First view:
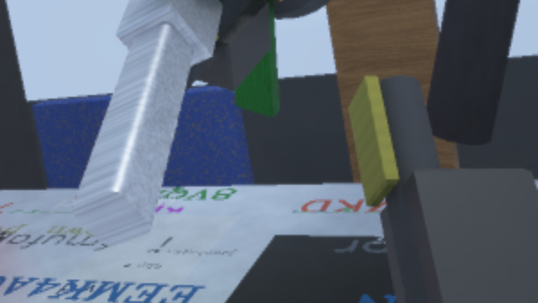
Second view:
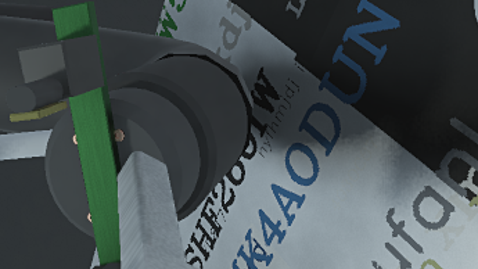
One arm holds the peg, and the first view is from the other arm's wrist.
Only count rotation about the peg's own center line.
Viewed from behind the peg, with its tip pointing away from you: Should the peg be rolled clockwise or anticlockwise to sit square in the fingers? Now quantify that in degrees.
29° anticlockwise
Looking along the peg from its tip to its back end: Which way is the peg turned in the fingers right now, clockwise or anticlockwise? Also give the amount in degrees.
29° anticlockwise
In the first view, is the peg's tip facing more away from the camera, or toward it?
Toward
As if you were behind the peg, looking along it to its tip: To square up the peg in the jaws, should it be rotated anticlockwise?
Yes
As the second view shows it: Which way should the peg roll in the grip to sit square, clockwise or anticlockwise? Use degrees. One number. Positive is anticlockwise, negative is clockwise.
29
